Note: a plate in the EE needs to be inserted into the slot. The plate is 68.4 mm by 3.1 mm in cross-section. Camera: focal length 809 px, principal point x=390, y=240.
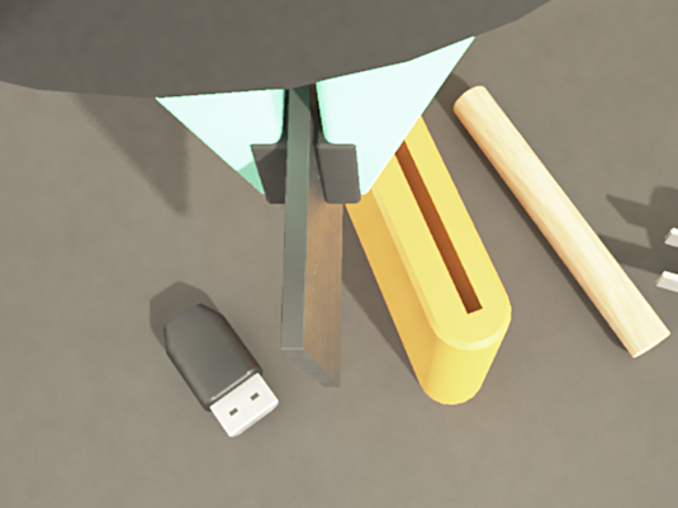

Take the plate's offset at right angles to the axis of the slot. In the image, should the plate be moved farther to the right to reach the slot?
Yes
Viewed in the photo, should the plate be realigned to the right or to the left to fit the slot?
Right
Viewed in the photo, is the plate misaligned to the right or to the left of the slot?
Left
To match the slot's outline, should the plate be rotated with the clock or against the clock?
against
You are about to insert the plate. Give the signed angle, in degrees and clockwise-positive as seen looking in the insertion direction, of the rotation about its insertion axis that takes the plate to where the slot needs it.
-22°
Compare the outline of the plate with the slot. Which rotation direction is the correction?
Counterclockwise
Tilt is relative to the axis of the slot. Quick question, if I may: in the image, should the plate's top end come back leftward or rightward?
It should come back 2° rightward.
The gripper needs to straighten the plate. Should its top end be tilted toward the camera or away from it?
away
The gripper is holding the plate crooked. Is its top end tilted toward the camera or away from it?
toward
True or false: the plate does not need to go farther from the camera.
False
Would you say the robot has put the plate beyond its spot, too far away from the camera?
No
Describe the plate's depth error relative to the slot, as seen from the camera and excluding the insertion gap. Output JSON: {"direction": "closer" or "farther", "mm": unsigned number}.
{"direction": "closer", "mm": 13.4}
